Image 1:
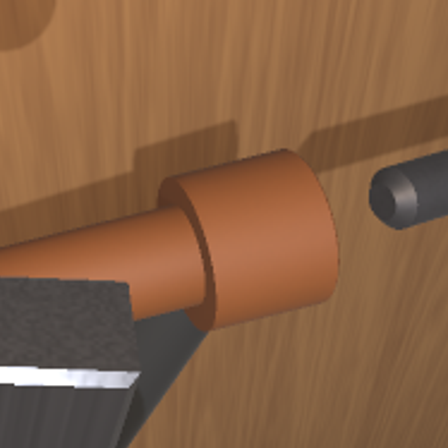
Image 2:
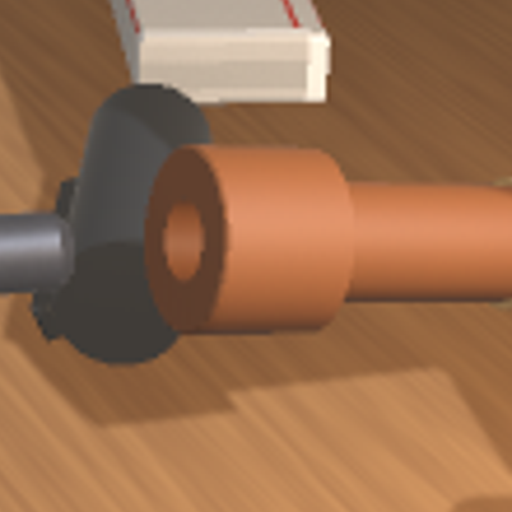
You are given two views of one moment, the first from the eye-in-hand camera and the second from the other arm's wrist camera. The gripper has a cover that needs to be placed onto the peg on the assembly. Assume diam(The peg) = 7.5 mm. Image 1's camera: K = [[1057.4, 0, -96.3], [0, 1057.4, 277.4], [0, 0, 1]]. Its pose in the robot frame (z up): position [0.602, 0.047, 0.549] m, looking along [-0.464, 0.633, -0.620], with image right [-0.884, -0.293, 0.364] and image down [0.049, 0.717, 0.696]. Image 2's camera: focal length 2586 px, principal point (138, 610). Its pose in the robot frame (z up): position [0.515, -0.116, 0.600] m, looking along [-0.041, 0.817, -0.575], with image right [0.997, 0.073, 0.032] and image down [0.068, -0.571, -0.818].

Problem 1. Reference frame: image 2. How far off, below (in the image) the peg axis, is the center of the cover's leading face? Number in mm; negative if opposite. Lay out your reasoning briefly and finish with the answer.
Leading end at (183, 240), peg at (70, 249)
Gap along the axis ≈ 11.0 mm
Pushed straight on, it lands at (70, 249)
Its miss has a component of 0.0 px up in the image
Scale that way ≈ 10.71 px/mm
Offset = 0.0 / 10.71 = 0.0 mm
=> 0.0

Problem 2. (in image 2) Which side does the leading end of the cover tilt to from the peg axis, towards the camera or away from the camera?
Towards

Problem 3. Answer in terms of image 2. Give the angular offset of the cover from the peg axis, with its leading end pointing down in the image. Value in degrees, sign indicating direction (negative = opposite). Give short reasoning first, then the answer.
Leading end at (183, 240)
30 mm back along its center line: (451, 242)
If it were straight, that would be at (481, 216)
The difference has a component of 24.8 px down in the image
At about 10.21 px/mm, that's 24.8 / 10.21 = 2.4 mm
Its rear end leans asin(2.4 / 30) = 5° that way, so its leading end points up in the image
=> -5
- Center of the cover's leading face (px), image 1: (301, 225)
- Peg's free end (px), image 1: (382, 201)
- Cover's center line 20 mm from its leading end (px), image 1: (130, 268)
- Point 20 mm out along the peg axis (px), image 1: (234, 246)
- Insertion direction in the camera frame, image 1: [0.93, -0.26, 0.25]
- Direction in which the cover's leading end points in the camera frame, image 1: [0.97, -0.24, 0.02]
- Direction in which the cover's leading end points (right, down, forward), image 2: [-0.90, 0.05, -0.43]
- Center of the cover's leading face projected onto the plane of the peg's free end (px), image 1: (382, 201)
